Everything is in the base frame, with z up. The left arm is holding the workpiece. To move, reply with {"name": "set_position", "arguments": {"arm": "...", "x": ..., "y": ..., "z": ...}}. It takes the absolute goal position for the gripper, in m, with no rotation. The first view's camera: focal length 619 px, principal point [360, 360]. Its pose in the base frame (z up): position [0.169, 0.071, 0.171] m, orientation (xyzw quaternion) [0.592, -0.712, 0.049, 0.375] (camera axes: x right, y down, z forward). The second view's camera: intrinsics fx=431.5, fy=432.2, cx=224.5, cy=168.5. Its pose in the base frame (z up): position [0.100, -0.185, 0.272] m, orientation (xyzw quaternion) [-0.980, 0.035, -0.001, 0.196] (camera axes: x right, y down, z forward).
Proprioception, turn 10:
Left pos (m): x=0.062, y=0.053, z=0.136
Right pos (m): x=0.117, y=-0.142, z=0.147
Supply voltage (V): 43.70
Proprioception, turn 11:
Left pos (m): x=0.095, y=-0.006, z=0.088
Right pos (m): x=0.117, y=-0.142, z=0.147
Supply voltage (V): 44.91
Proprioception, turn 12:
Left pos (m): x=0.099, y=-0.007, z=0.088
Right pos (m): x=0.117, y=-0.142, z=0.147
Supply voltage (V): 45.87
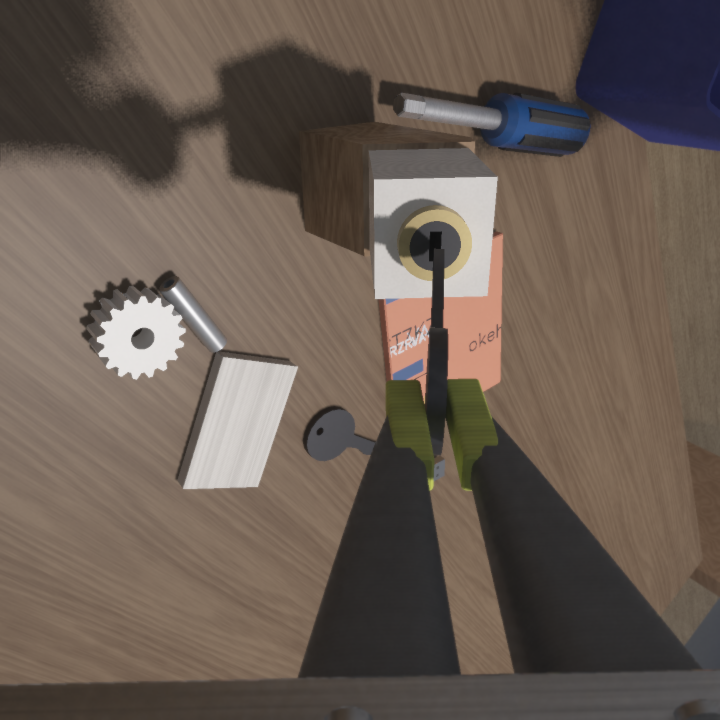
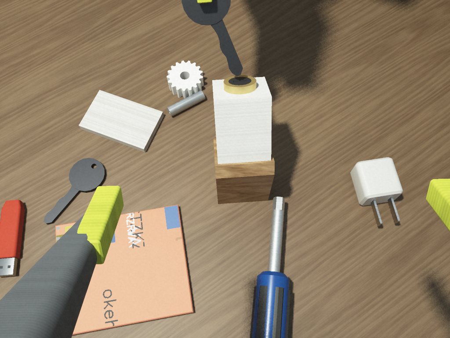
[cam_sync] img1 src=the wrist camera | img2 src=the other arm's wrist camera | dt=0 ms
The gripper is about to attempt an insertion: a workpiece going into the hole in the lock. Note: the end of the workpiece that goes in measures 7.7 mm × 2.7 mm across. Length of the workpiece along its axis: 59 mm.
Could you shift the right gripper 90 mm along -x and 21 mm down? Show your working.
Now at x=0.117, y=-0.142, z=0.147
Move by x=-0.090, y=0.000, z=-0.021
x: 0.117 - 0.090 = 0.027
y: -0.142 + 0.000 = -0.142
z: 0.147 - 0.021 = 0.126
Answer: {"name": "set_position", "arguments": {"arm": "right", "x": 0.027, "y": -0.142, "z": 0.126}}
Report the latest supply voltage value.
45.87 V
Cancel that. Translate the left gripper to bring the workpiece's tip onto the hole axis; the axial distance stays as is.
{"name": "set_position", "arguments": {"arm": "left", "x": 0.100, "y": -0.007, "z": 0.088}}
